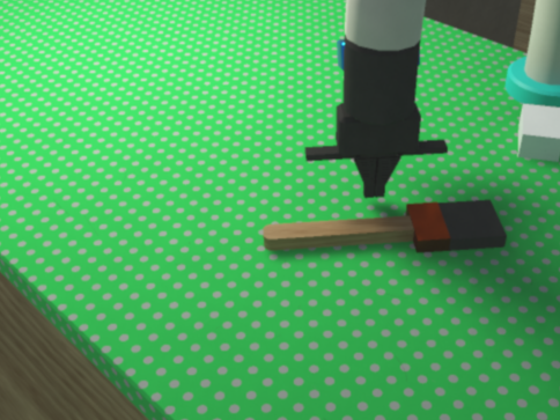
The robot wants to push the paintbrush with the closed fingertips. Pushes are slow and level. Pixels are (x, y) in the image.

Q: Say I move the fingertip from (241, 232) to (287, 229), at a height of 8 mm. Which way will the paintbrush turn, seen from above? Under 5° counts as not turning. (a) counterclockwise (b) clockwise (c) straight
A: c
